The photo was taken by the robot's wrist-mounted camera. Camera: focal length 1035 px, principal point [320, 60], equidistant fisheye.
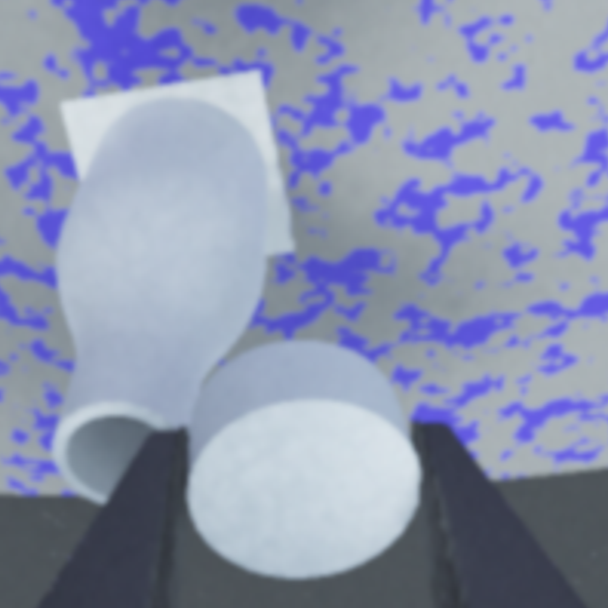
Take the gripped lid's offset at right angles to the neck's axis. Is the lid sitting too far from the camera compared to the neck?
No
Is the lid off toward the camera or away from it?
toward
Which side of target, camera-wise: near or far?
Near.
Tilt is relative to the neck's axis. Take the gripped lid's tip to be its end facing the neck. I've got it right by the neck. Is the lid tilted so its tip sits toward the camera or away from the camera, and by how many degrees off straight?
Tip away from the camera, 3°
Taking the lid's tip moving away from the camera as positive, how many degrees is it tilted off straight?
3°
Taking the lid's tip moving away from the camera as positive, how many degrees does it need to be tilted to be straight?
-3°
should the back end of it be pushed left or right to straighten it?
left
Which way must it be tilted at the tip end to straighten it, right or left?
right
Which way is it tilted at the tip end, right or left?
left
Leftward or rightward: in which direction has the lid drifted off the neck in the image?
Rightward
